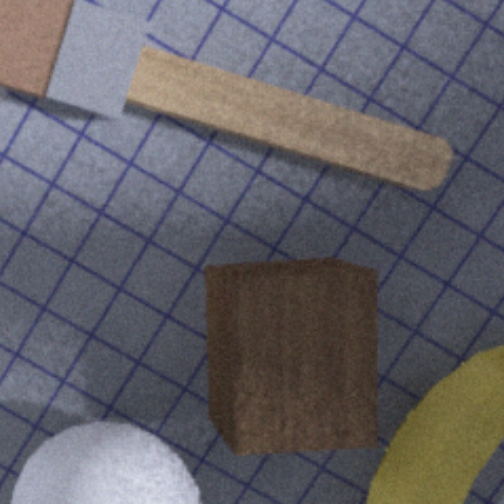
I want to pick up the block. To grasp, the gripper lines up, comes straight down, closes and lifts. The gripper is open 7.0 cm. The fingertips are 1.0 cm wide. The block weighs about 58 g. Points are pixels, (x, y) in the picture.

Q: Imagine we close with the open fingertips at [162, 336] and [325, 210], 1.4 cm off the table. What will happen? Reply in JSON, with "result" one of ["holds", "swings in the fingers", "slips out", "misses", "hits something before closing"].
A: {"result": "slips out"}
